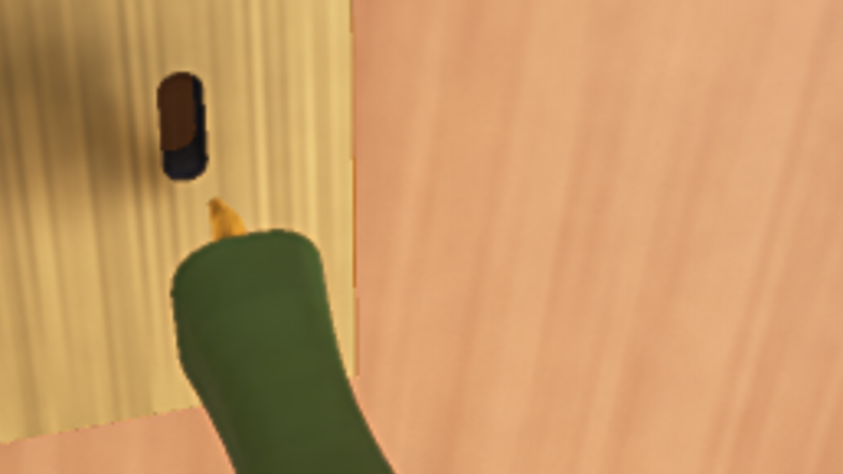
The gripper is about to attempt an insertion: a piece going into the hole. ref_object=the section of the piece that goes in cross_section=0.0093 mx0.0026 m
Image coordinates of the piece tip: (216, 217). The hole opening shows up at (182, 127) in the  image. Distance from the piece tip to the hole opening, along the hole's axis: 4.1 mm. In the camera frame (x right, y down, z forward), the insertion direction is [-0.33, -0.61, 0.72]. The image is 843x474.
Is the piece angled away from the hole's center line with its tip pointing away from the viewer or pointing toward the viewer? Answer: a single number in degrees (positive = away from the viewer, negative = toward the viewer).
-5
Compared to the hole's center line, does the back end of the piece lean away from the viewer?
Yes
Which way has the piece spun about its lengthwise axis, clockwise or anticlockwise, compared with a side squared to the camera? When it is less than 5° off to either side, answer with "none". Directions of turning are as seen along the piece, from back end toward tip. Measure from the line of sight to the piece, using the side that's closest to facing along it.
Clockwise
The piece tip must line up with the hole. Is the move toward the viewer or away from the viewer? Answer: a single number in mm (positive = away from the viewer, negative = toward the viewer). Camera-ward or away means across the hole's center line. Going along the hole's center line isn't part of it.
-7
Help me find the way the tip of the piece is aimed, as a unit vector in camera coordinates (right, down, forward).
[-0.32, -0.69, 0.65]
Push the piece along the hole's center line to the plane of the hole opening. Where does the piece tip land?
(205, 190)
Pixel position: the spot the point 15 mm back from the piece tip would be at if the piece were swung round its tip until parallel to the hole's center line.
(261, 326)
